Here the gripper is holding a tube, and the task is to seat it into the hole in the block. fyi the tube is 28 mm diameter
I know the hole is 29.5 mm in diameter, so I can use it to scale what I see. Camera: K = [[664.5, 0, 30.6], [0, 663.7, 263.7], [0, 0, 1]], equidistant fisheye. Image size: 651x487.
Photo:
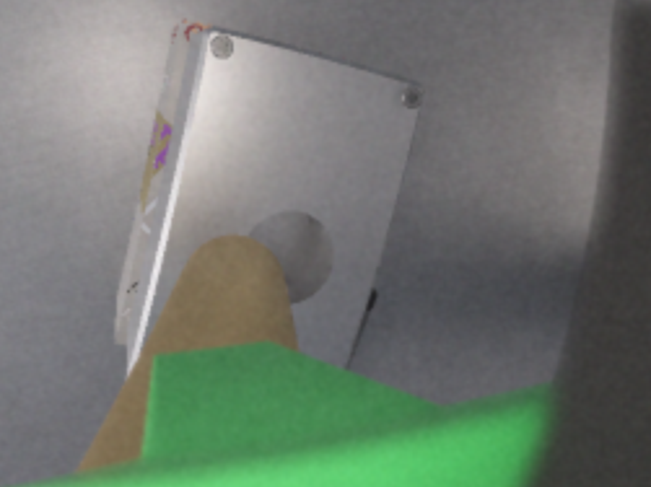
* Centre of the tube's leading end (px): [232, 287]
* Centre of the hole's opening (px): [288, 258]
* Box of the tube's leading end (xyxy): [180, 235, 285, 338]
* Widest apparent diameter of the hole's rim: 96 px
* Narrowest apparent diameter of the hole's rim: 89 px
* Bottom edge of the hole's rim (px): [282, 304]
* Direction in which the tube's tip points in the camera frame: [0.32, -0.19, 0.93]
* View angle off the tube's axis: 13.3°
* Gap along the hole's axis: 0.0254 m
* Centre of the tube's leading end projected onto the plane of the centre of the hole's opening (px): [220, 259]

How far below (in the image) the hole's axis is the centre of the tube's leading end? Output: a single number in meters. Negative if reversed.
+0.0012

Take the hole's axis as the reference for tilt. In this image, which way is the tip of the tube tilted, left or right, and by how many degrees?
Right, 10.7 degrees

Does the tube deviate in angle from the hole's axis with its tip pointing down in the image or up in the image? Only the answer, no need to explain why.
Down

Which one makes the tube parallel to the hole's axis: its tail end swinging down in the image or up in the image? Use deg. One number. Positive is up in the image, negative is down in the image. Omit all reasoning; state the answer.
-5.2
